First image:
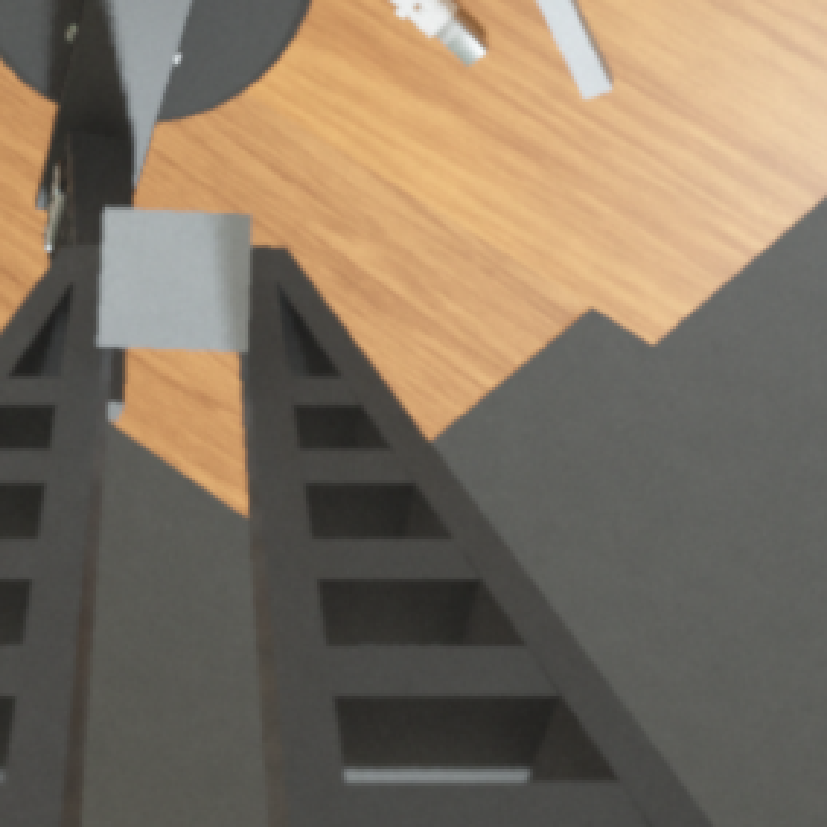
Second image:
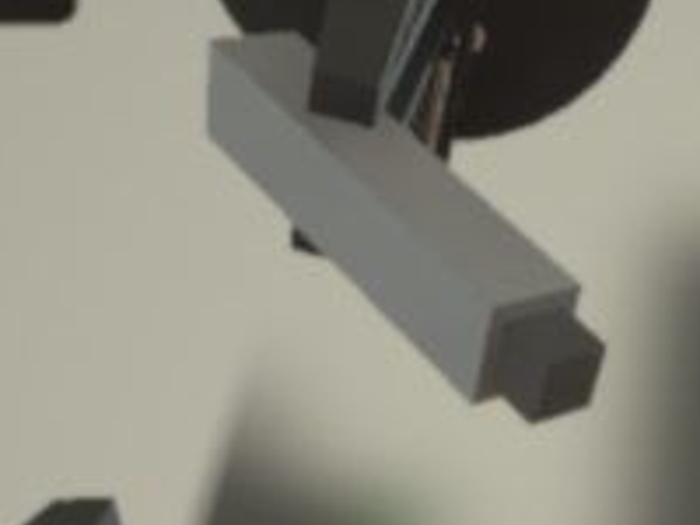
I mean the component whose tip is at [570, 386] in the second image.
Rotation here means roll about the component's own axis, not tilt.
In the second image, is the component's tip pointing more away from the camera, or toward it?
Toward
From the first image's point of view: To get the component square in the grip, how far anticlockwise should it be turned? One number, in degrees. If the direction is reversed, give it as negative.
3
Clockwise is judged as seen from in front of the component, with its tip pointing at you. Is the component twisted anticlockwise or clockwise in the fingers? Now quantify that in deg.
3° anticlockwise
